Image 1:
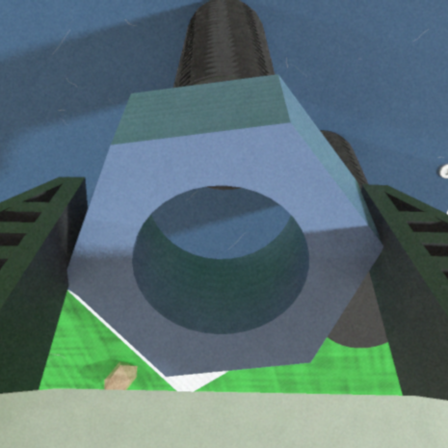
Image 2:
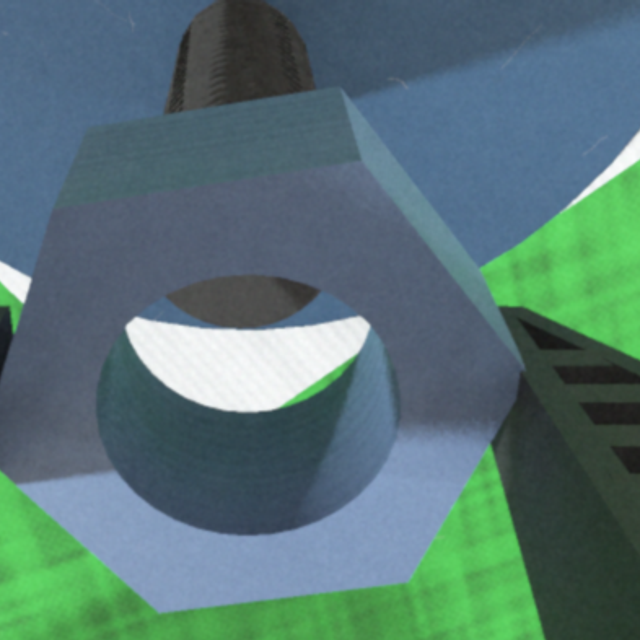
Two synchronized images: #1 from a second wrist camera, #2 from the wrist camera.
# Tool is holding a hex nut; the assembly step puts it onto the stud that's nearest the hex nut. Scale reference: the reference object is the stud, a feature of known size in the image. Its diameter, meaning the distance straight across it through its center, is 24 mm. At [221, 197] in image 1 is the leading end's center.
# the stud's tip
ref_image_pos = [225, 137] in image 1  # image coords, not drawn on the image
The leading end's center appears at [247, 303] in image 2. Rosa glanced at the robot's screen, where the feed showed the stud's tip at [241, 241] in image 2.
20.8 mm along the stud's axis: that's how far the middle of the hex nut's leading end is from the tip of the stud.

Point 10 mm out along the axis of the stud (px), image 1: [225, 158]
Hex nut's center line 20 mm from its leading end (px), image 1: [220, 263]
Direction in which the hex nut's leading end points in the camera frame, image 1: [0.00, -0.50, 0.86]
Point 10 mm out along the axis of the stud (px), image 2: [240, 277]
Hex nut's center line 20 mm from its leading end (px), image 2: [248, 411]
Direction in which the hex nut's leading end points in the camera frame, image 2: [0.00, -0.50, 0.86]
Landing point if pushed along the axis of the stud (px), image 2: [246, 222]
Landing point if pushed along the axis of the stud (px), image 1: [221, 148]

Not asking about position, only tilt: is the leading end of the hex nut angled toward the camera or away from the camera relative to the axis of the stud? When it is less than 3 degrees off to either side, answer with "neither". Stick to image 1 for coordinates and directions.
neither

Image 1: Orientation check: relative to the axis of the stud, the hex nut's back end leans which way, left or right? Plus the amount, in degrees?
0 degrees

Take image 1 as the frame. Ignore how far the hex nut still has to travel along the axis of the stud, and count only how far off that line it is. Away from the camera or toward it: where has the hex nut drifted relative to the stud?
Away from it

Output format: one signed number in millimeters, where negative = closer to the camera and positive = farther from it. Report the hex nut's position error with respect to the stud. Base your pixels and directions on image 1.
2.2

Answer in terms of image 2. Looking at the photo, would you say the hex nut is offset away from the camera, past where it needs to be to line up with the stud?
No

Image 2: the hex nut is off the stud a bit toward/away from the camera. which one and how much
toward, 2.2 mm
